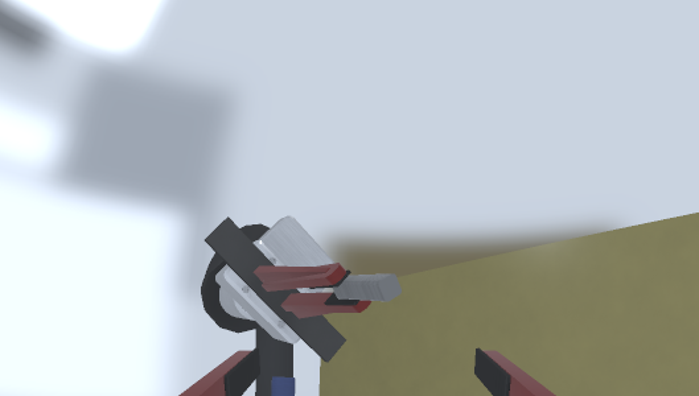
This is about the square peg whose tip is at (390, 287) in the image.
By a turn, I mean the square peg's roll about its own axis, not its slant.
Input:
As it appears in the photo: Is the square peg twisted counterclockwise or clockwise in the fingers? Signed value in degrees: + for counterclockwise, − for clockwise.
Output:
-18.5
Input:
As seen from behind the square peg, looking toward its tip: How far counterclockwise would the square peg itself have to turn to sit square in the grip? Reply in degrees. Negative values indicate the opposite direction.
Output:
-18.5
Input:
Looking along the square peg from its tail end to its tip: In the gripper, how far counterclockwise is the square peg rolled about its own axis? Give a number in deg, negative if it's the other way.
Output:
18.5
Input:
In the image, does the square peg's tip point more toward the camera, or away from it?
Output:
Toward
